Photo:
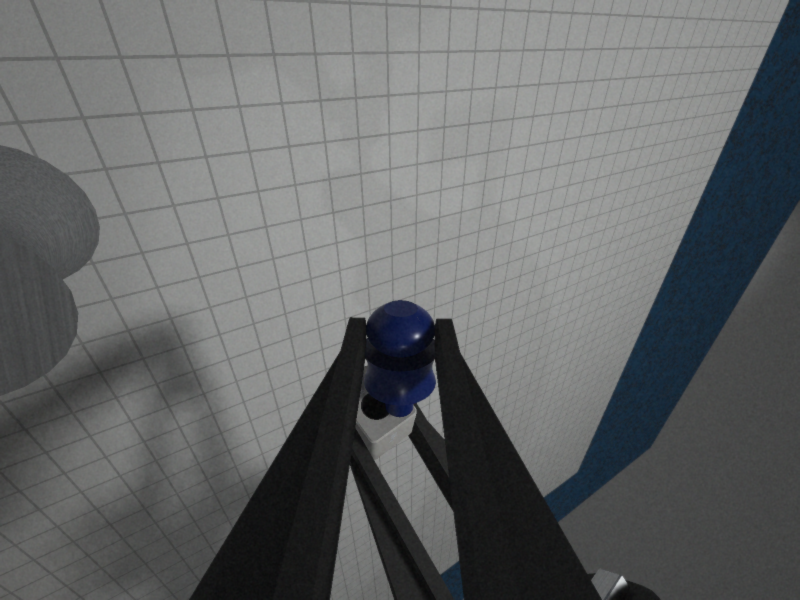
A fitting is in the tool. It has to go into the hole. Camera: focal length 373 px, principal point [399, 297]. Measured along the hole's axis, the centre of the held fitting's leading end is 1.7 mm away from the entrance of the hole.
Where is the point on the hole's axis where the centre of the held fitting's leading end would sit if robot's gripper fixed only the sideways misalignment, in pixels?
[376, 402]
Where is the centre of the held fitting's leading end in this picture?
[399, 407]
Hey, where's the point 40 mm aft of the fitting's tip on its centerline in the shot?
[400, 309]
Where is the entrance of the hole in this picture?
[376, 405]
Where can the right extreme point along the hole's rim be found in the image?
[390, 407]
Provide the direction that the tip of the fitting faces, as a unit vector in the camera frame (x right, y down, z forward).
[-0.01, 0.89, 0.46]
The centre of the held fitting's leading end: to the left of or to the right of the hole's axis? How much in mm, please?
Right, 8.3 mm
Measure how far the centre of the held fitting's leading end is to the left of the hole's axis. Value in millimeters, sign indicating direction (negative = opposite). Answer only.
-8.3
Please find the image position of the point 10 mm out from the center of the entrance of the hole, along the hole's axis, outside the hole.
[377, 390]
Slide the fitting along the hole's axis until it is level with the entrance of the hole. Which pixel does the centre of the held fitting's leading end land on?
[399, 409]
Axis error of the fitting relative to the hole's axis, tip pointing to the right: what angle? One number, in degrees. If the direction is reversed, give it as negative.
6
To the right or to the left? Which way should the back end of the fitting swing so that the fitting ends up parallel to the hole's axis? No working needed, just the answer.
Right
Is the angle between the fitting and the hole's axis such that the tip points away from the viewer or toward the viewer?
Toward
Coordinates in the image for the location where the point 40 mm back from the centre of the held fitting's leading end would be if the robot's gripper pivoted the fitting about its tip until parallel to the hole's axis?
[411, 338]
